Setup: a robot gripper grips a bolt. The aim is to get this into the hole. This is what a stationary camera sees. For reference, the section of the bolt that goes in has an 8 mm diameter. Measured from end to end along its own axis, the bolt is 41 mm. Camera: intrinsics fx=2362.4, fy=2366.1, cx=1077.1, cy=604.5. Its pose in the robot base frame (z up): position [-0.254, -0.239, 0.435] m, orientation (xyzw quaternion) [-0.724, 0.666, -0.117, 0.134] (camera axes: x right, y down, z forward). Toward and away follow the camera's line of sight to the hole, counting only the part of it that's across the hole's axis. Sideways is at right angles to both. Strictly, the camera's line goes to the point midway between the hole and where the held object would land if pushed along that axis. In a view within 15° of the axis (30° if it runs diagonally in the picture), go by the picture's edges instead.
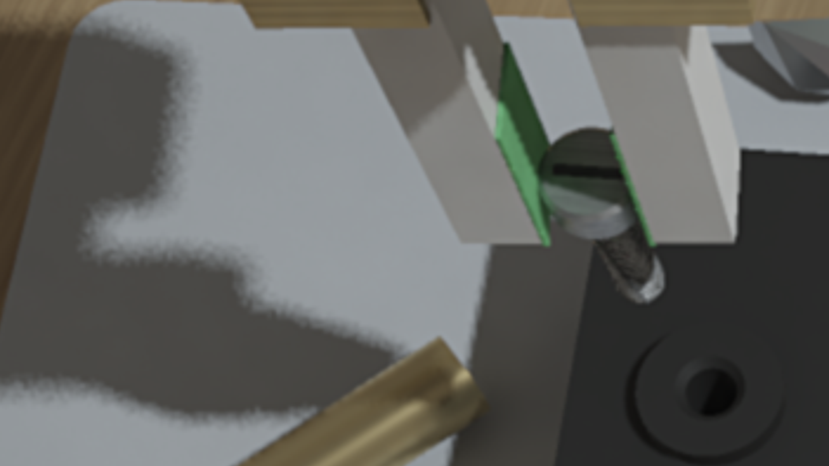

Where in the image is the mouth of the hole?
(709, 388)

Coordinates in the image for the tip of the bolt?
(640, 281)

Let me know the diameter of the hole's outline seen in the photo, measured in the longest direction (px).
53

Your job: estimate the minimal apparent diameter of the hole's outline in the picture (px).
47

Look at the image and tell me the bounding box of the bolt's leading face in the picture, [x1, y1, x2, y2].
[617, 259, 664, 303]

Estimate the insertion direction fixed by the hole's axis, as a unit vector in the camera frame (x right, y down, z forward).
[0.01, 0.35, 0.94]

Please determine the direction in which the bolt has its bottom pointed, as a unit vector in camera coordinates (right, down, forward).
[0.01, 0.26, 0.97]

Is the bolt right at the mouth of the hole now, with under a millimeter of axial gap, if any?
no

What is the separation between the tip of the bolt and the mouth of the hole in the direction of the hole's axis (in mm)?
40

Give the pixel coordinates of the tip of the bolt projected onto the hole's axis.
(671, 280)

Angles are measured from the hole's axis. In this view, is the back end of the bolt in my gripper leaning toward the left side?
Yes

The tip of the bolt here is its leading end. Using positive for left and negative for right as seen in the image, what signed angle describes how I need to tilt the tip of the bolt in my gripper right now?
2°

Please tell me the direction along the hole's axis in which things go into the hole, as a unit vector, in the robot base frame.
[0.00, 0.00, -1.00]

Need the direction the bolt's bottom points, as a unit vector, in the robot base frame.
[0.09, 0.01, -1.00]

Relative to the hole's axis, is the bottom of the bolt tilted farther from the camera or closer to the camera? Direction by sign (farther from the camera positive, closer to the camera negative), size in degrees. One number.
5

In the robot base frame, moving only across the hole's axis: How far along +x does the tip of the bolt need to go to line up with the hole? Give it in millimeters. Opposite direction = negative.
1

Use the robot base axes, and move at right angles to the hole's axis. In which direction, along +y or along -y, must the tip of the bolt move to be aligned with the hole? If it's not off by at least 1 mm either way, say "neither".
-y

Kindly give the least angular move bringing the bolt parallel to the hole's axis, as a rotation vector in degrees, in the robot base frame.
[0, 5, 0]
